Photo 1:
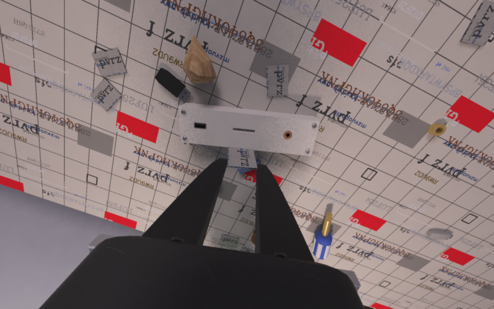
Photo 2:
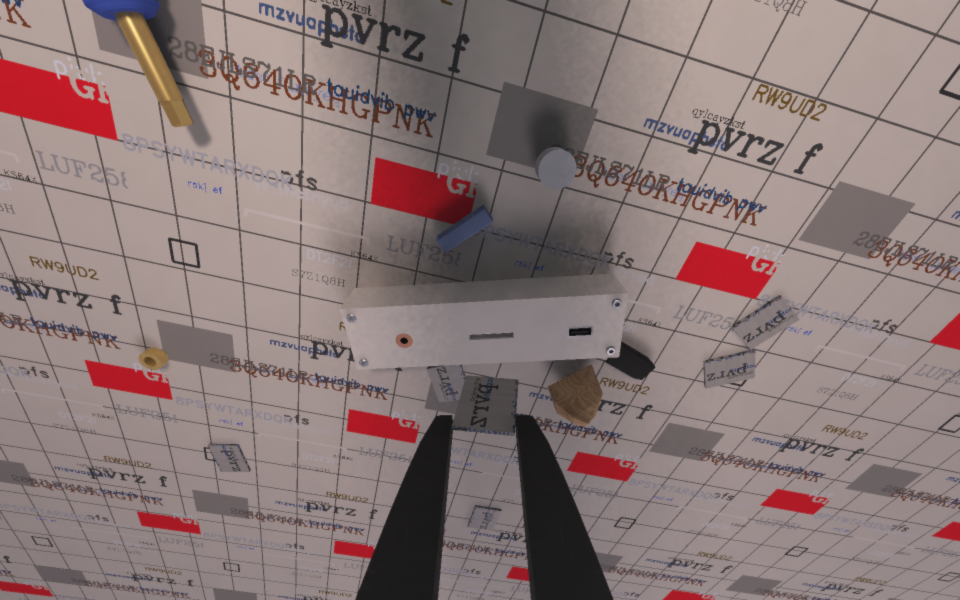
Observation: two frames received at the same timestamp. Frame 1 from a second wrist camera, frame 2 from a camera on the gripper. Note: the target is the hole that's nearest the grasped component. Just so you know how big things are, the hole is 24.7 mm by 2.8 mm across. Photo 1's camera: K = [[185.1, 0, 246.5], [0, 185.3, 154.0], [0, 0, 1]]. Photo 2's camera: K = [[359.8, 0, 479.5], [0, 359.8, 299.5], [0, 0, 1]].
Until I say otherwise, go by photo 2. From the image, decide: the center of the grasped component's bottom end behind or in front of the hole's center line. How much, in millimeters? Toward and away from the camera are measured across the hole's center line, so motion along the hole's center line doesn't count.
5 mm in front
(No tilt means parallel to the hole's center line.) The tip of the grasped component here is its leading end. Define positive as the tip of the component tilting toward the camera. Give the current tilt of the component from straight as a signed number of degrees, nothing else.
-3
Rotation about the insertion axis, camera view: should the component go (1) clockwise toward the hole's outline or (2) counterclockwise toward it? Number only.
2
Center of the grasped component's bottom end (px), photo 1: (240, 149)
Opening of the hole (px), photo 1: (243, 130)
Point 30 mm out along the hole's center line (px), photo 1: (242, 139)
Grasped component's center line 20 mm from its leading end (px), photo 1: (241, 159)
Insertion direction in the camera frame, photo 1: [0.05, -0.42, 0.91]
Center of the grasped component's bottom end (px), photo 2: (492, 378)
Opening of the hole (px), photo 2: (491, 336)
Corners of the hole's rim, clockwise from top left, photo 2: (469, 335), (512, 333), (513, 337), (469, 339)
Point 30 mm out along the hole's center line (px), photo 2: (492, 370)
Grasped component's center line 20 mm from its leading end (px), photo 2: (486, 409)
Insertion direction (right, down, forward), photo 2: [0.01, -0.48, 0.88]
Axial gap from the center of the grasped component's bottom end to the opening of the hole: 42 mm
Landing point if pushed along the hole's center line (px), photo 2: (490, 328)
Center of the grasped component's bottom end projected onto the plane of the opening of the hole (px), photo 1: (243, 134)
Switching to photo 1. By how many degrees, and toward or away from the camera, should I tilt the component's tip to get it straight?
3 degrees, away from the camera.
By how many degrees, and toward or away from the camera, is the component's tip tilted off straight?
3 degrees, toward the camera.
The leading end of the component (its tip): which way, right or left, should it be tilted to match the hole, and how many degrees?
Right, 8°
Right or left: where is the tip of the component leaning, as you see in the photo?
left
